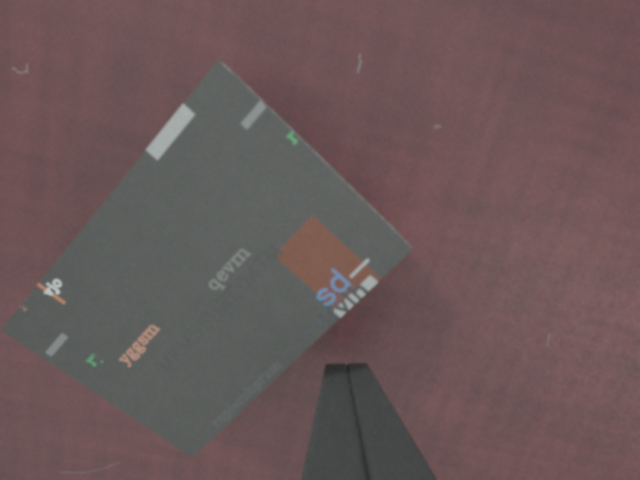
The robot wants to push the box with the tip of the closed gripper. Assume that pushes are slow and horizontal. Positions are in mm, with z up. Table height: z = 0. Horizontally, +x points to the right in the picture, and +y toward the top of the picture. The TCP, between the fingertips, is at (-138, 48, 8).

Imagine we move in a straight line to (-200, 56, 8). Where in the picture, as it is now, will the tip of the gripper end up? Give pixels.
(127, 353)

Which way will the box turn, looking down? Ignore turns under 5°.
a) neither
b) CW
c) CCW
b
